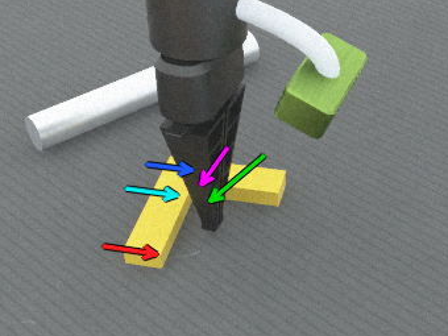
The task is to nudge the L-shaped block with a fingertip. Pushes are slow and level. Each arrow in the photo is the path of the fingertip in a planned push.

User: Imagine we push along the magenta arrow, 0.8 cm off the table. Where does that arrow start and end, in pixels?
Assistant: From (226, 148) to (201, 184)

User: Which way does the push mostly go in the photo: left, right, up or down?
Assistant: down

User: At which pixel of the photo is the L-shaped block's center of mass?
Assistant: (194, 199)

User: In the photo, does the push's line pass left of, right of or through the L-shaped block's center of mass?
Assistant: Through it

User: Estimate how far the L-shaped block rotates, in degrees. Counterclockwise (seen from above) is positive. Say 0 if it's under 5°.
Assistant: 0
